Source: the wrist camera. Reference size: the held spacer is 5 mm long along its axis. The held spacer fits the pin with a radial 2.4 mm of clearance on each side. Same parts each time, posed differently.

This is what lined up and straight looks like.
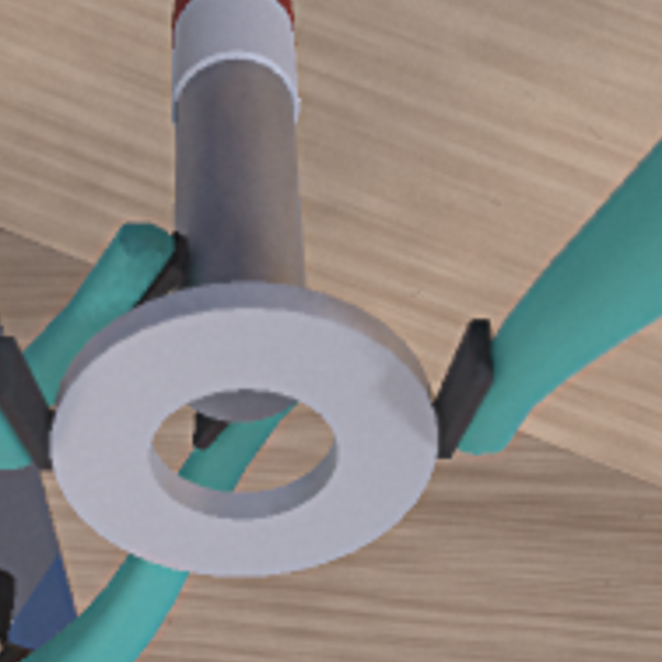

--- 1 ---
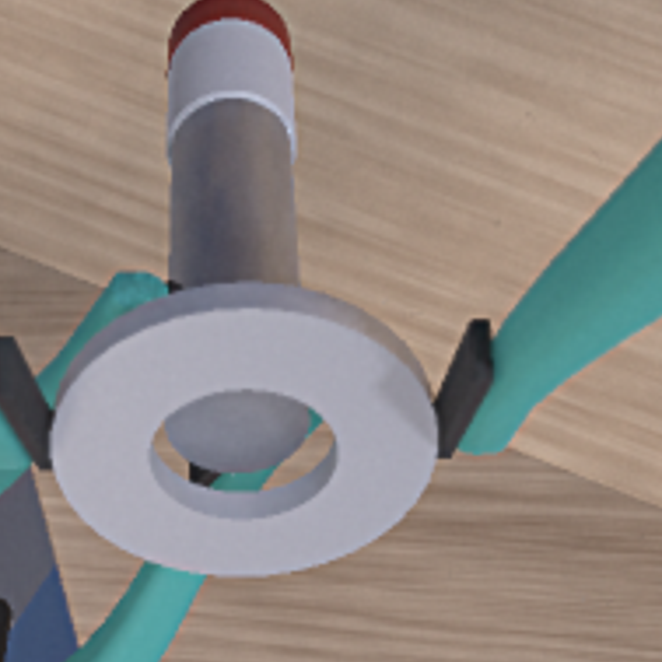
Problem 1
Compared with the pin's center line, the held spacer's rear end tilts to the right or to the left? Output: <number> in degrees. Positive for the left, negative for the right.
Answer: 0.0
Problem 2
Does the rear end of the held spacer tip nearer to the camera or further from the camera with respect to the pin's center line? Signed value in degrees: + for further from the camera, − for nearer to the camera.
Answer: 0.1
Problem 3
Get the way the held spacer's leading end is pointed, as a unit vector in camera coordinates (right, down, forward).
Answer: [0.01, -0.80, 0.60]

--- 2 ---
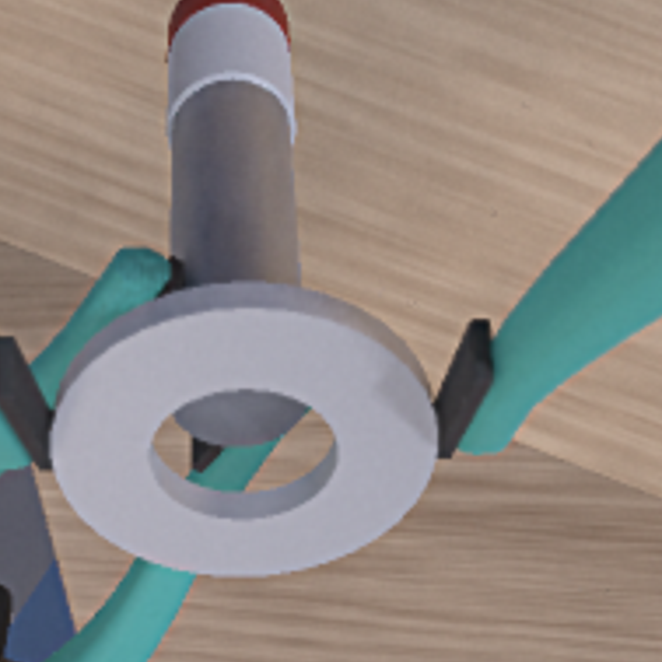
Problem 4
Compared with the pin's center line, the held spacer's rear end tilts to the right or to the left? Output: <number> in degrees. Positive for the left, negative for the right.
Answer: 0.2
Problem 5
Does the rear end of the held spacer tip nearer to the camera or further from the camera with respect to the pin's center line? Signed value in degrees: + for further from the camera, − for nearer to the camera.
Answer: 0.0
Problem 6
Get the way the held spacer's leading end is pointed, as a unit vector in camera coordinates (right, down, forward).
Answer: [0.01, -0.80, 0.60]

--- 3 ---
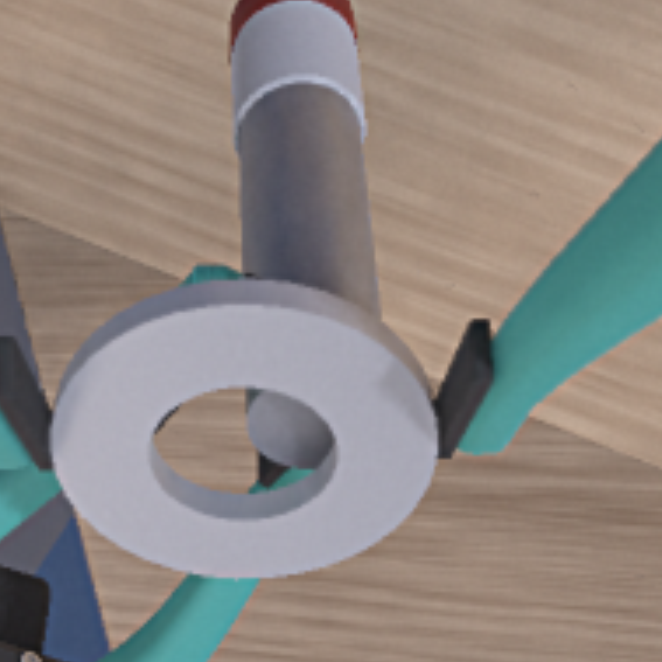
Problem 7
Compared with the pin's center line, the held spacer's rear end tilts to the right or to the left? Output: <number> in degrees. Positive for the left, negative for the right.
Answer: 1.5
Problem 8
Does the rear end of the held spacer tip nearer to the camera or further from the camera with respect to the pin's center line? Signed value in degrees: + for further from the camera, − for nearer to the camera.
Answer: -3.1
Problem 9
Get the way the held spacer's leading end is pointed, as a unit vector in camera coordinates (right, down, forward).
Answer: [0.04, -0.79, 0.61]

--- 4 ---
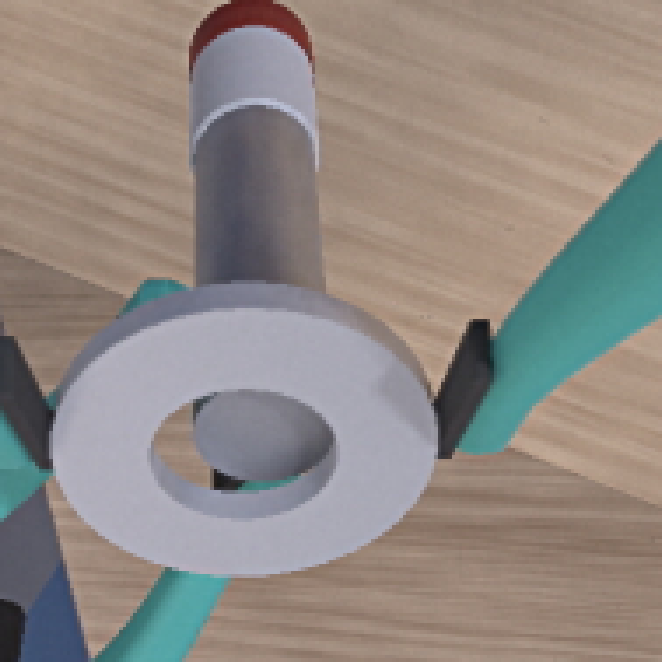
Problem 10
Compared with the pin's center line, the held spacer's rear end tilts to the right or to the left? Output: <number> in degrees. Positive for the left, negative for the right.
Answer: 0.0
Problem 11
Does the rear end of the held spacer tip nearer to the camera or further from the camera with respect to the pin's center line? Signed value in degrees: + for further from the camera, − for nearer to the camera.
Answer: 0.0
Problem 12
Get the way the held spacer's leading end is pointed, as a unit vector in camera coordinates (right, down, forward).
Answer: [0.01, -0.80, 0.60]

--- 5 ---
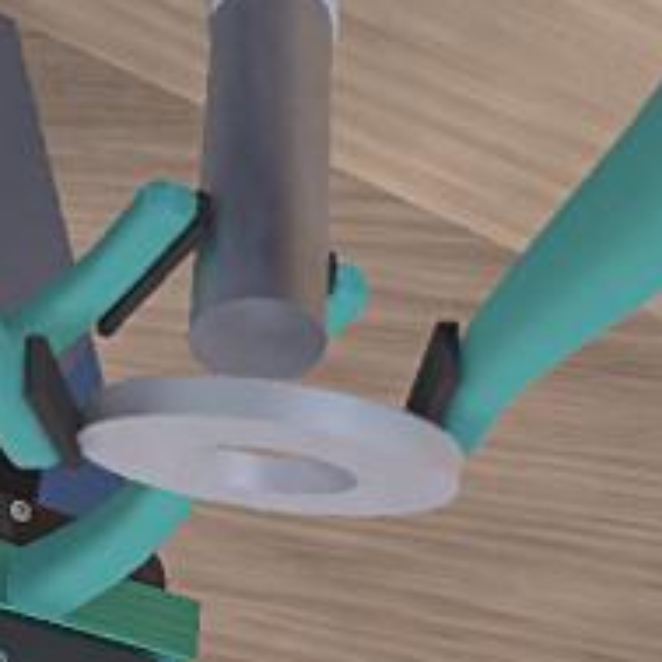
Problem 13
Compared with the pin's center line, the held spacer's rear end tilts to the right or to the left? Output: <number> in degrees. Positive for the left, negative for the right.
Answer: 5.5
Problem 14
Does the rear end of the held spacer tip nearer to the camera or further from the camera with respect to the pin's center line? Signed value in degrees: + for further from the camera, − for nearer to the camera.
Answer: 18.6
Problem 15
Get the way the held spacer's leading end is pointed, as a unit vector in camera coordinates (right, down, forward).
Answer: [0.14, -0.98, 0.12]

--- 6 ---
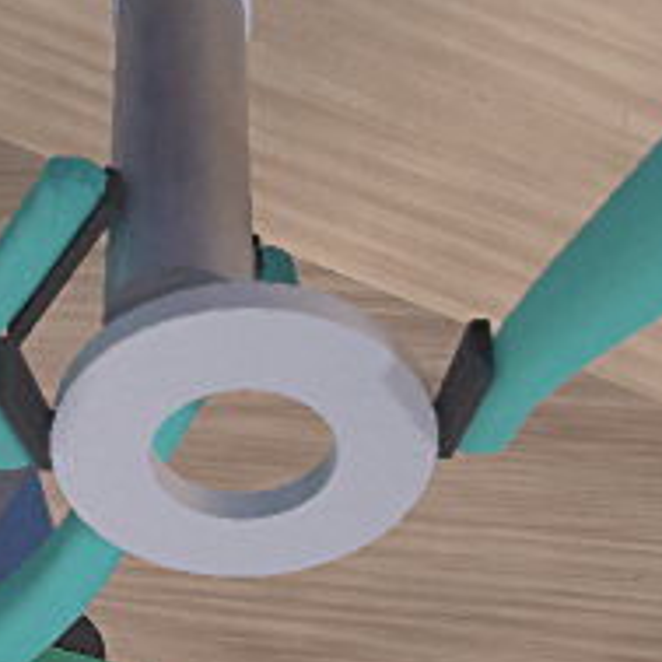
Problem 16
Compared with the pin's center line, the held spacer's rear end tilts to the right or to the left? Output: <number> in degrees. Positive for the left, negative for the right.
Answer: 0.2
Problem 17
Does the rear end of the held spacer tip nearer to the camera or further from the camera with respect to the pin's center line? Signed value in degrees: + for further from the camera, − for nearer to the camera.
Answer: -5.1
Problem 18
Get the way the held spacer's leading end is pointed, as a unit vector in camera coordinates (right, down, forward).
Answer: [0.01, -0.80, 0.60]

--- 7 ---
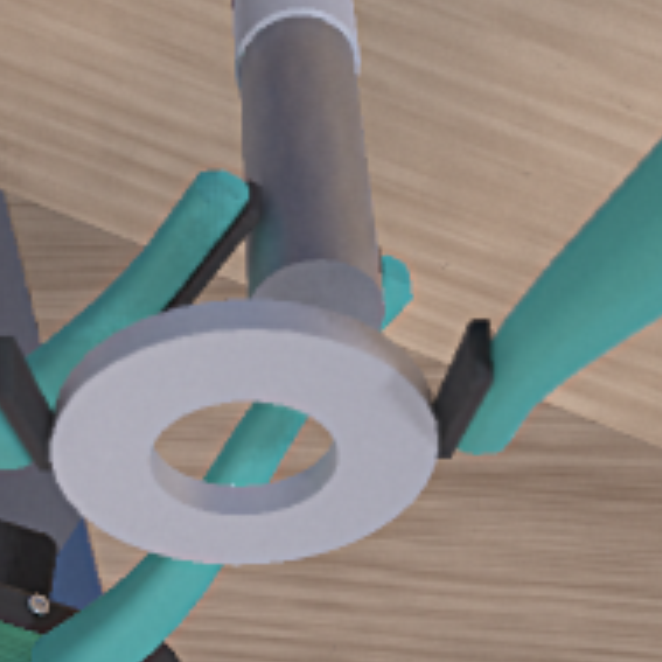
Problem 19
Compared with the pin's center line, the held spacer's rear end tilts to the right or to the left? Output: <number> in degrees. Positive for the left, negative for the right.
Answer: 0.1
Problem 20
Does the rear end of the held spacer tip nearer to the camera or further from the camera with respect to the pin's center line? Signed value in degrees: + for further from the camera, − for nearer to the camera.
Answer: 5.7
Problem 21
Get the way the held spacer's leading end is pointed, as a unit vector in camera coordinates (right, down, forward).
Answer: [0.00, -0.86, 0.51]
